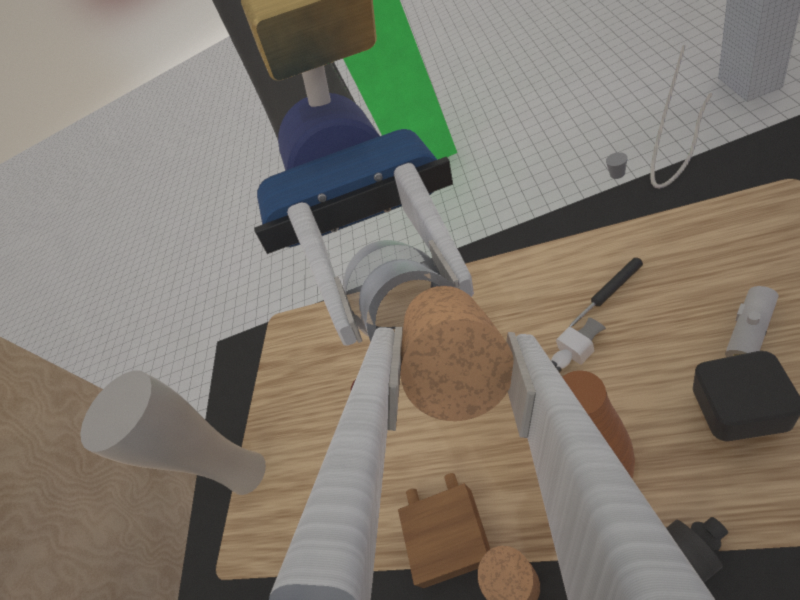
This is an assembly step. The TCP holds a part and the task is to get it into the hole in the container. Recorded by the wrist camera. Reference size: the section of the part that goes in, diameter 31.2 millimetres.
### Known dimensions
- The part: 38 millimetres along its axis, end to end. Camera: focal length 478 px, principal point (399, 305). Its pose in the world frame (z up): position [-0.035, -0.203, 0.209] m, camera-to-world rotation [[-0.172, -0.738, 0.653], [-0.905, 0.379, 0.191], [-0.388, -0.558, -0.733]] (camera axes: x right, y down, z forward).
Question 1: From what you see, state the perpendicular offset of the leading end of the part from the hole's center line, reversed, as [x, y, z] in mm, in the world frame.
[-0.2, 7.3, 3.0]
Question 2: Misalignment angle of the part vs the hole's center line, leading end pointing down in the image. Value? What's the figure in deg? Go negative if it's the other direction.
-9
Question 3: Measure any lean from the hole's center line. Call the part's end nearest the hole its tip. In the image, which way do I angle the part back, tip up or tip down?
Tip down
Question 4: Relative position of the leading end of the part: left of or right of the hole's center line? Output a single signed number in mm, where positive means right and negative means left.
7.8
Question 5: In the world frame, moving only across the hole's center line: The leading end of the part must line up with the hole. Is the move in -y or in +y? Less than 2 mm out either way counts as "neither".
+y
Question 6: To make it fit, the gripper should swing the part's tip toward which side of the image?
Left
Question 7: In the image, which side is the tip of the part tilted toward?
Right
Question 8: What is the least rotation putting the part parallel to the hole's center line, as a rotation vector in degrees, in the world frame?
[4, 5, 9]
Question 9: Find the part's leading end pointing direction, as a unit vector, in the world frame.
[0.87, 0.08, -0.48]
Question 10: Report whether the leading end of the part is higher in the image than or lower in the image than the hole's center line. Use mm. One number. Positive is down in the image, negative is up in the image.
-1.0
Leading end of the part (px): (442, 322)
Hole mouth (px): (417, 321)
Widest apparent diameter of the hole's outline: 84 px
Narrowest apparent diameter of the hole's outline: 80 px
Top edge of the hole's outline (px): (418, 279)
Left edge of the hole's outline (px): (375, 323)
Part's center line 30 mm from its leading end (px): (453, 359)
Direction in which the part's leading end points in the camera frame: [-0.03, -0.34, 0.94]
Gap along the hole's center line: 7.3 mm
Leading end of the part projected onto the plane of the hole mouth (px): (437, 318)
